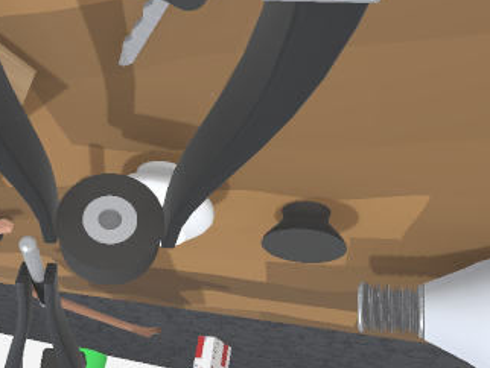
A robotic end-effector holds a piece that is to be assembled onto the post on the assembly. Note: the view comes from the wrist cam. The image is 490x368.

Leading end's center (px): (109, 238)
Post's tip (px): (27, 242)
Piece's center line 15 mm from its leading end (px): (109, 220)
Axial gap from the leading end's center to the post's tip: 8 mm
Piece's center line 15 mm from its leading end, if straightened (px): (109, 220)
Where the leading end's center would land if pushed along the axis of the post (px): (108, 247)
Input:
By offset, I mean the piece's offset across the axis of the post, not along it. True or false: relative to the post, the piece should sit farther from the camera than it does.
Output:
True
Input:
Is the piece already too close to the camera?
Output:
Yes
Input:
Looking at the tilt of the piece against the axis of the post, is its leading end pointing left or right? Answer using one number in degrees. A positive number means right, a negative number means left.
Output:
0
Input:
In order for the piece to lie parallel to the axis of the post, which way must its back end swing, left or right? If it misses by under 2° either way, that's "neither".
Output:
neither
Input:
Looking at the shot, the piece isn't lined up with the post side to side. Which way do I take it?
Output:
Left
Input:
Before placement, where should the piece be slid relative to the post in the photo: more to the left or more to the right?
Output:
It should be slid more to the left.
